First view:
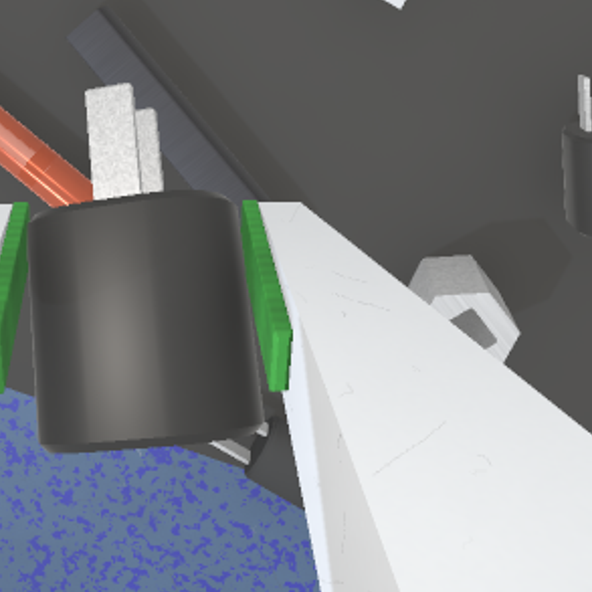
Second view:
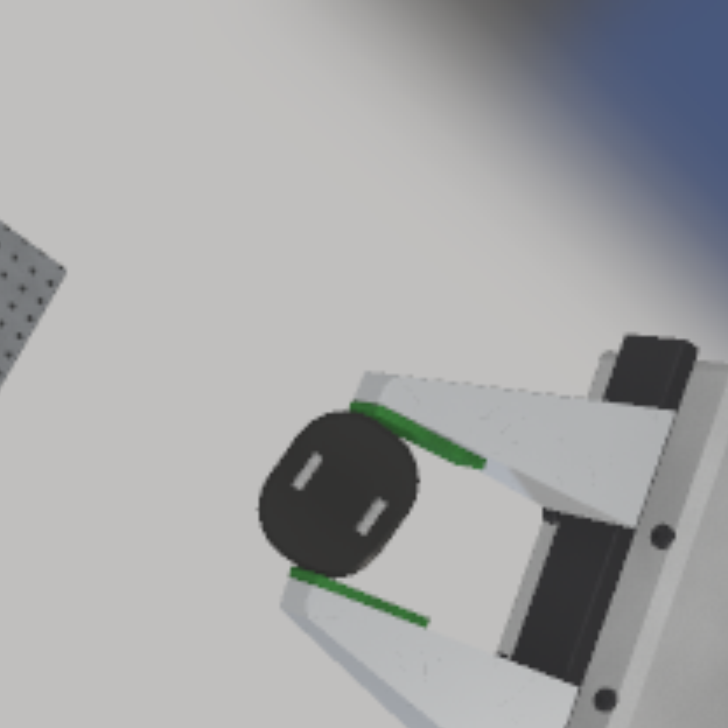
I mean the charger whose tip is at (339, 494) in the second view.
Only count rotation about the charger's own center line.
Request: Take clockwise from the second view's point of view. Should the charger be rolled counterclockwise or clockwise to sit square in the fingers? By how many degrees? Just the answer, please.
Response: 16 deg counterclockwise
